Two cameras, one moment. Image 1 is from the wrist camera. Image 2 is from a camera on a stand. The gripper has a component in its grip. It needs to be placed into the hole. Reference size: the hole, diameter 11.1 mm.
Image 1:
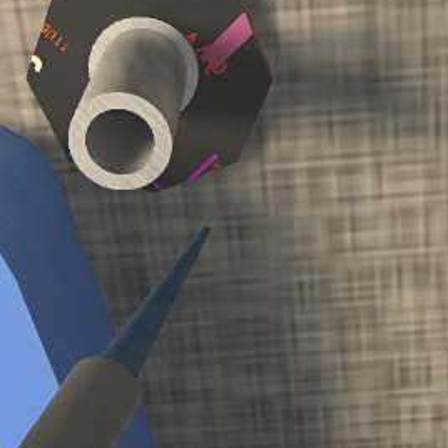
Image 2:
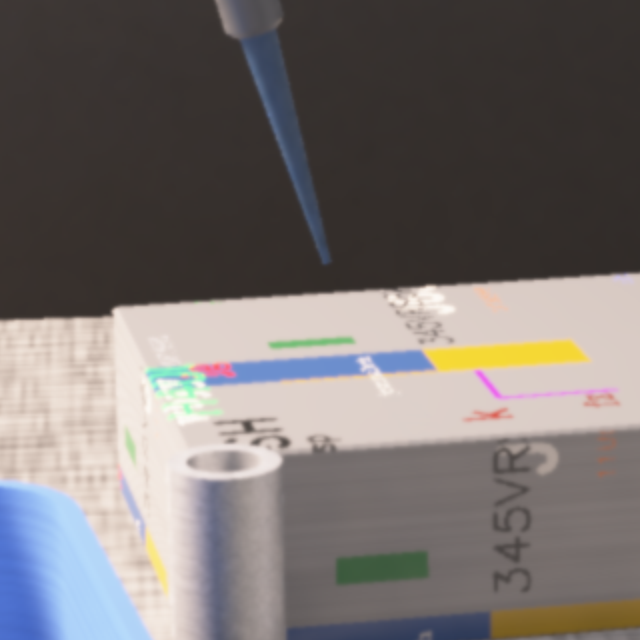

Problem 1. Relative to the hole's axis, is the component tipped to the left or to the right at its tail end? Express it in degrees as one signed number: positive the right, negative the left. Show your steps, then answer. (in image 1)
Tip at [206, 229]
30 mm back along its center line: [125, 357]
If it were straight, that would be at [192, 346]
The difference has a component of 62.8 px to the left
At about 8.94 px/mm, that's 62.8 / 8.94 = 7.0 mm
Its tail end leans asin(7.0 / 30) = 13° that way, so its tip points to the right
Final answer: -13
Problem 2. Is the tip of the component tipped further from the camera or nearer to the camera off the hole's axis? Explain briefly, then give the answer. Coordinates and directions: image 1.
Tip at [206, 229]
30 mm back along its center line: [125, 357]
If it were straight, that would be at [192, 346]
The difference has a component of 29.7 px further from the camera
At about 7.57 px/mm, that's 29.7 / 7.57 = 3.9 mm
Its tail end leans asin(3.9 / 30) = 7° that way, so its tip points nearer to the camera
Final answer: Nearer
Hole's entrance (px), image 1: [120, 142]
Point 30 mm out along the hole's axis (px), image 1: [92, 224]
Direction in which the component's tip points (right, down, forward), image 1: [0.26, -0.52, 0.81]
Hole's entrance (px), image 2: [224, 461]
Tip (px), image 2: [327, 262]
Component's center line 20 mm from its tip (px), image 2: [286, 129]
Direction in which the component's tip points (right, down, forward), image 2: [0.27, 0.90, 0.34]
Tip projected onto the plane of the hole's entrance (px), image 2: [330, 462]
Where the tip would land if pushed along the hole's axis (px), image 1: [216, 148]
